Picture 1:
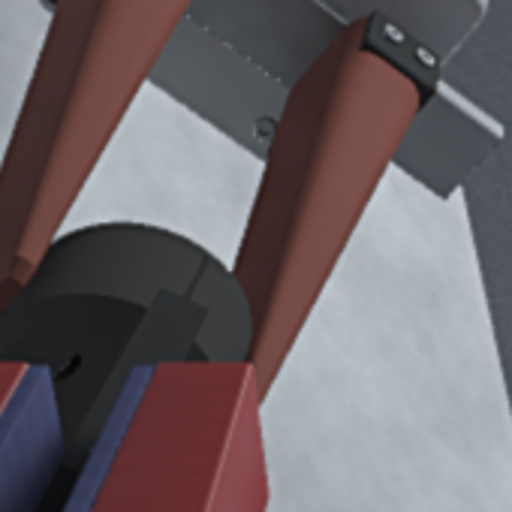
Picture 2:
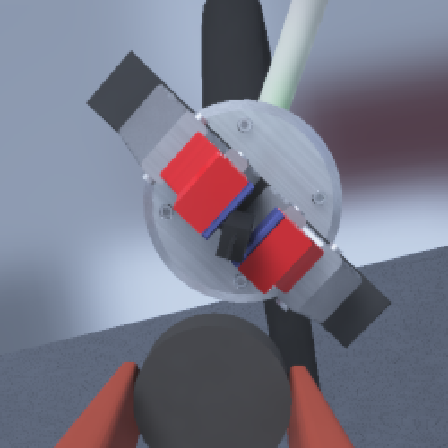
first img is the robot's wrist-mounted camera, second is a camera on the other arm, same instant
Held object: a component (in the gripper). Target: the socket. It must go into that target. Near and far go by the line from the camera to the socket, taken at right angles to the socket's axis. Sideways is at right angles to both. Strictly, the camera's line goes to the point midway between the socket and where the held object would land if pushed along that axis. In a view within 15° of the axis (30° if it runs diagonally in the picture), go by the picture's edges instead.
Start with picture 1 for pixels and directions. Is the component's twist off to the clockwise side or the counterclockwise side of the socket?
counterclockwise
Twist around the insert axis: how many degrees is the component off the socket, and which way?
14°, counterclockwise
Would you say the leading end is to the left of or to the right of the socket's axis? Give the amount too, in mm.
Right, 8 mm
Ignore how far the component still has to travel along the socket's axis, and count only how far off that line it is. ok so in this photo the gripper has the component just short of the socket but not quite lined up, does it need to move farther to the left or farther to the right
farther to the left
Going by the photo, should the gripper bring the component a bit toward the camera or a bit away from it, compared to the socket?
A bit away from the camera, 22 mm.
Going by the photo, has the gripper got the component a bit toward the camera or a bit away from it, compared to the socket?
A bit toward the camera, 22 mm.
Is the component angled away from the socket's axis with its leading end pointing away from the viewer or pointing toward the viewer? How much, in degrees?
Away, 4°
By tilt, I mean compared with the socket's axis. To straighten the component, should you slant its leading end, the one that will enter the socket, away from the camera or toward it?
toward
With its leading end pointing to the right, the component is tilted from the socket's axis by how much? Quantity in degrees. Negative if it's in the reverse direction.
2
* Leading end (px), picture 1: (200, 270)
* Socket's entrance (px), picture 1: (69, 369)
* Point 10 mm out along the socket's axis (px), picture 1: (34, 433)
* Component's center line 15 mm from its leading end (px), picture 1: (155, 354)
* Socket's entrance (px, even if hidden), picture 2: (240, 368)
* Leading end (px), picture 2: (228, 250)
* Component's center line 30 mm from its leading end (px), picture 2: (238, 230)
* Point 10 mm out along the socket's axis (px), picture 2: (240, 357)
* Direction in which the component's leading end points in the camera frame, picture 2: [-0.08, 0.30, -0.95]
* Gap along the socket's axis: 2 mm
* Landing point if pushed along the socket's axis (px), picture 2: (228, 251)
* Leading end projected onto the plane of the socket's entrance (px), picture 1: (205, 259)
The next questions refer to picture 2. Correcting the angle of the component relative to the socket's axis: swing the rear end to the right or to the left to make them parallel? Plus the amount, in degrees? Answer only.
Left, 3°
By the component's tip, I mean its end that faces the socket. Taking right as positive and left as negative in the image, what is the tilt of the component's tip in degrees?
-3°
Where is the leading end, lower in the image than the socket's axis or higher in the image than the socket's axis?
Higher
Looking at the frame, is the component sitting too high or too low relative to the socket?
Too high
